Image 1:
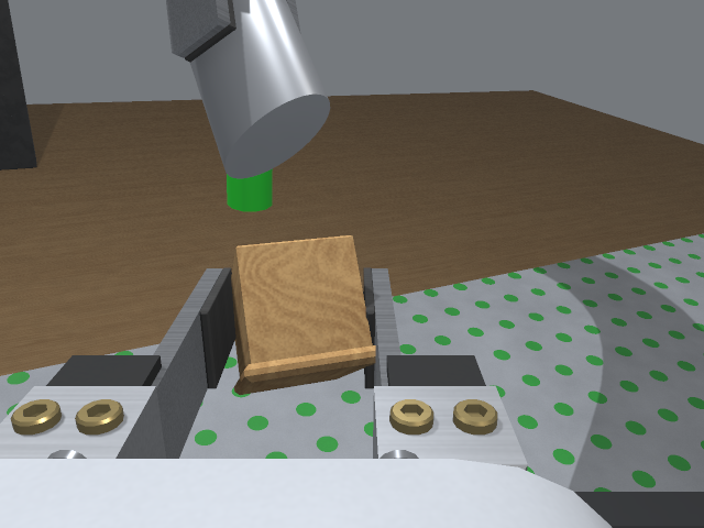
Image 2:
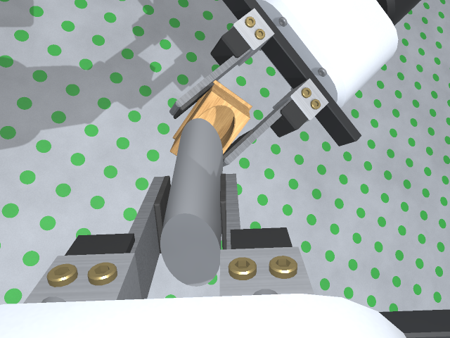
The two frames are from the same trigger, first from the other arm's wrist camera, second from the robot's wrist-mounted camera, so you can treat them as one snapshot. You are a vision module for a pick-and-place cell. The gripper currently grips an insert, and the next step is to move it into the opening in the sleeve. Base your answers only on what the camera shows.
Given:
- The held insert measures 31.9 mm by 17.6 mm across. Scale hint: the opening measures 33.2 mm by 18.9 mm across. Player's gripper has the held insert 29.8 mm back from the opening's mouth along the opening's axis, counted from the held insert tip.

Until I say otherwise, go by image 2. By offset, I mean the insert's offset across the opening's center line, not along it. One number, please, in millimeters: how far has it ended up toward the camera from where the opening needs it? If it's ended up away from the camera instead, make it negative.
+2.0 mm

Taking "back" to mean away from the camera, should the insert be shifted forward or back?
back

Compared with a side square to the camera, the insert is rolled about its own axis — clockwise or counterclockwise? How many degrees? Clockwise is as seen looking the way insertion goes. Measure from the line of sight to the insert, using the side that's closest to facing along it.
11 deg counterclockwise

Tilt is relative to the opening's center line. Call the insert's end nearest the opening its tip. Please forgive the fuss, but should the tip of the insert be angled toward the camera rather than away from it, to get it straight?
No

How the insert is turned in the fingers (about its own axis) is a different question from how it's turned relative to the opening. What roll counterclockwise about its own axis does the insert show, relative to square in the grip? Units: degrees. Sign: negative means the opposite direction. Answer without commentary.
1

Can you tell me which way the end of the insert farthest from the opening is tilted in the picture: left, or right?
Right

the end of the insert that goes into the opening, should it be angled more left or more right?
right

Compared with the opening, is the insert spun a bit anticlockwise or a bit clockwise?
anticlockwise

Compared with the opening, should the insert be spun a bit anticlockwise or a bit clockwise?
clockwise
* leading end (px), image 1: (276, 139)
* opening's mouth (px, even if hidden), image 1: (283, 265)
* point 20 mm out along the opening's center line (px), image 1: (271, 181)
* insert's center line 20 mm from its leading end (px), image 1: (251, 74)
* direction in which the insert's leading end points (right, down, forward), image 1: [0.34, 0.87, -0.36]
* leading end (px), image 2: (201, 152)
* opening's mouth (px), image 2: (209, 135)
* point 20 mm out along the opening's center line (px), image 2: (206, 149)
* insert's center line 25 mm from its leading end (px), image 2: (197, 191)
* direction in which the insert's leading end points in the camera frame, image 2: [0.01, -0.59, 0.81]
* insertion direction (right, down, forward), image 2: [0.02, -0.39, 0.92]
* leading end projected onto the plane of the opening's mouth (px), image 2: (206, 131)
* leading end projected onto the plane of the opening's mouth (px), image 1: (295, 263)

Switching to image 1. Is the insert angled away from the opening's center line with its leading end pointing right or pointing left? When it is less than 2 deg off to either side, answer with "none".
right

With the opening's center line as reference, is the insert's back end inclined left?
yes
